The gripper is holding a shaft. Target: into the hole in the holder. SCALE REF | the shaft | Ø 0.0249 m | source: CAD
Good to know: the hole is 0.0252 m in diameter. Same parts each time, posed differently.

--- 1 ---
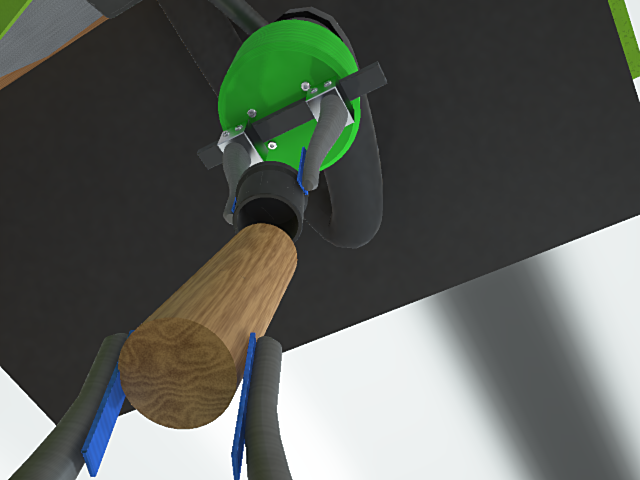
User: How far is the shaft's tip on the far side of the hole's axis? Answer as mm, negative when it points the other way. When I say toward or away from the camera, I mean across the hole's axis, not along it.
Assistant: -5.6

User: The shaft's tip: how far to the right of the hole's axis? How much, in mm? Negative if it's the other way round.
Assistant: +0.3

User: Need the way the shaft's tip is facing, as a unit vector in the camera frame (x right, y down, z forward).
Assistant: [0.09, -0.23, 0.97]

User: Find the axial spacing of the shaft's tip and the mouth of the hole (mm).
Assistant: 30.5

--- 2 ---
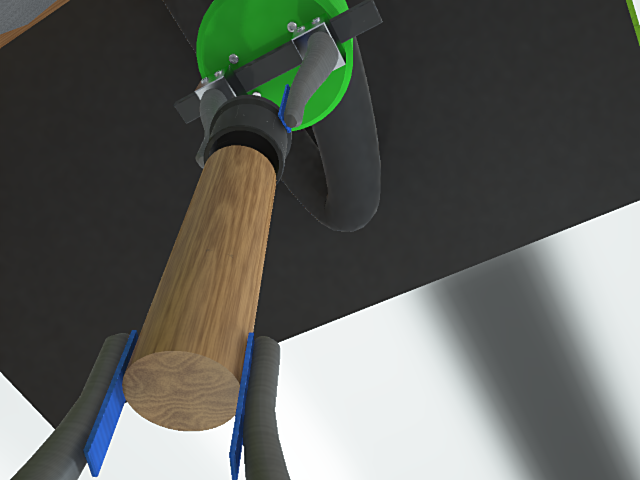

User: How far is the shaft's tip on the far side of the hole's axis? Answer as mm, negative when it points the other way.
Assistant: 0.0

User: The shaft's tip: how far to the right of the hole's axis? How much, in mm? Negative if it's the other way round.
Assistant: 0.0

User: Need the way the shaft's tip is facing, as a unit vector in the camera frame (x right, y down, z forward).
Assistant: [0.01, -0.57, 0.82]

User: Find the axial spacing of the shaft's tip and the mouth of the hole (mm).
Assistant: 11.7

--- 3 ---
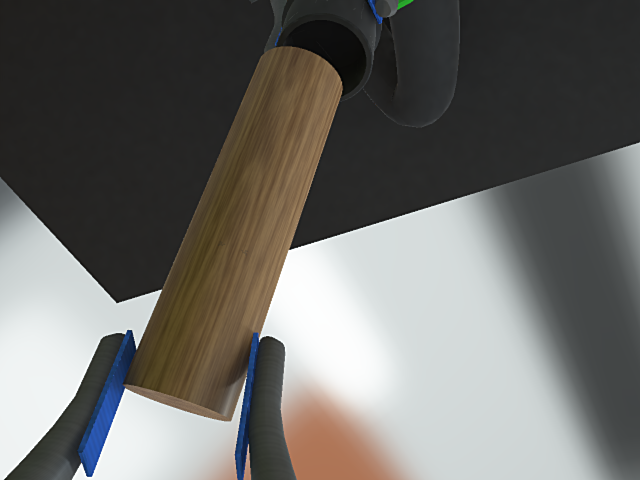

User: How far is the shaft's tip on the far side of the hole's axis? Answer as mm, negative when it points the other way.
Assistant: +2.2

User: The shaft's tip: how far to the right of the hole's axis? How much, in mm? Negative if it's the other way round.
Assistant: -5.3

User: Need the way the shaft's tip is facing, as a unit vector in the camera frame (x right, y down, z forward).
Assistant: [0.27, -0.87, 0.40]

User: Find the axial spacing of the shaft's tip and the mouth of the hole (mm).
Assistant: 9.1

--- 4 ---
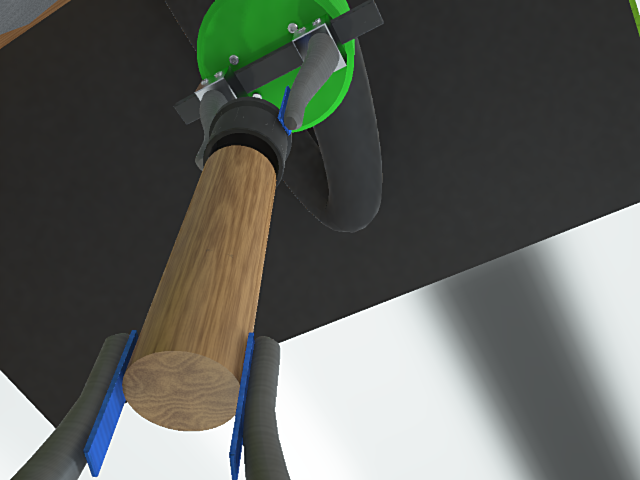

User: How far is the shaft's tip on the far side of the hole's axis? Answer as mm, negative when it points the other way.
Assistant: -0.1

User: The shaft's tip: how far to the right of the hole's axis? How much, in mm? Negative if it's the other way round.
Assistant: 0.0

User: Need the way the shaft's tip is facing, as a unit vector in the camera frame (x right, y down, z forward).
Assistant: [0.01, -0.57, 0.82]

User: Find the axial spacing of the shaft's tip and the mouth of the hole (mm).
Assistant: 9.8
